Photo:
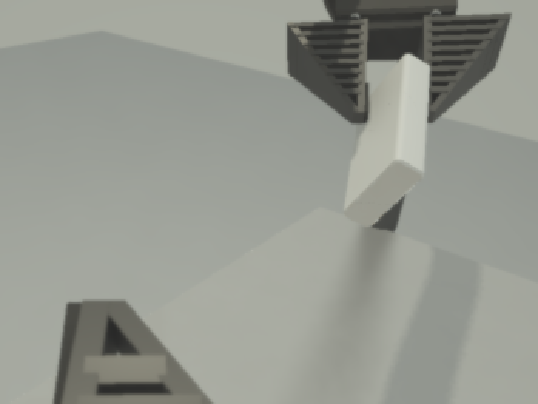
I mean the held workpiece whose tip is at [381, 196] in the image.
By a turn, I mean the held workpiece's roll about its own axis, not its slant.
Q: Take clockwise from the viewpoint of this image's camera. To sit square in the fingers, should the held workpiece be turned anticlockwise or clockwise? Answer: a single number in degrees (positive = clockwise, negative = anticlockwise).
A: -31.4
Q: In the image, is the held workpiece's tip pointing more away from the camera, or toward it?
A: Toward
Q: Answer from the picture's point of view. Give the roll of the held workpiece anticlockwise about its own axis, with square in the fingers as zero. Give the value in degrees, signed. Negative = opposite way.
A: -31.4
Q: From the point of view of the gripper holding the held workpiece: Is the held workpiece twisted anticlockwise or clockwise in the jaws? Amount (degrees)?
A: Anticlockwise, 31.4°
